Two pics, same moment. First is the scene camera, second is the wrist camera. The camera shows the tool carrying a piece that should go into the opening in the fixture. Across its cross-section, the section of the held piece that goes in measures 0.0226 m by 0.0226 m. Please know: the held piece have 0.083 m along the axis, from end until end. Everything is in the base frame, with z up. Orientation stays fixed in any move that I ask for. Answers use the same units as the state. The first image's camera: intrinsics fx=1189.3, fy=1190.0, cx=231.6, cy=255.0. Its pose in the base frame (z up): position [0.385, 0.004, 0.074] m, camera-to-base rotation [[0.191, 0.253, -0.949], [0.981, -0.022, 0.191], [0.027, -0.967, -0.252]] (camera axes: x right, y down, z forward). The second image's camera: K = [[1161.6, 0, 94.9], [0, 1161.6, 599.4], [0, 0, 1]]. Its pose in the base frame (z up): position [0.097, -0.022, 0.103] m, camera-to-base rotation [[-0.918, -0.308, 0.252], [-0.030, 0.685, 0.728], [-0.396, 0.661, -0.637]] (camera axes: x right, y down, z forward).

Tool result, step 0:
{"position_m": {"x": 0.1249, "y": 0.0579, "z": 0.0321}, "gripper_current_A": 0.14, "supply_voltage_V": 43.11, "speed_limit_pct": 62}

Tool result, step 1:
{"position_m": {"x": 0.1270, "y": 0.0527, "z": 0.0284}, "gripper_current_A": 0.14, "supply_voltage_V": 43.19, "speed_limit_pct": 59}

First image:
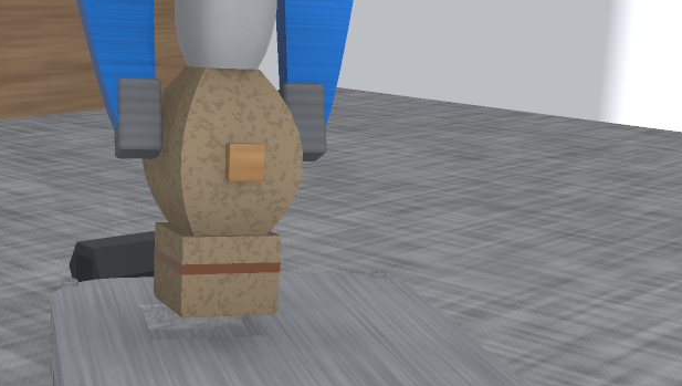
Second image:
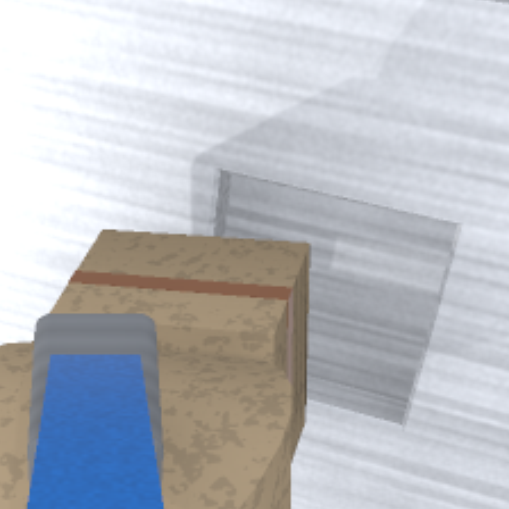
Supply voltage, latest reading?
43.19 V
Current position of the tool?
{"x": 0.1270, "y": 0.0527, "z": 0.0284}
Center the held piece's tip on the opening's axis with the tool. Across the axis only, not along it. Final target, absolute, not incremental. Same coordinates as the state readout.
{"x": 0.1169, "y": 0.0514, "z": 0.0284}
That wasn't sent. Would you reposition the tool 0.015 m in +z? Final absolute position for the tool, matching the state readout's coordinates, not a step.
{"x": 0.1270, "y": 0.0527, "z": 0.0434}
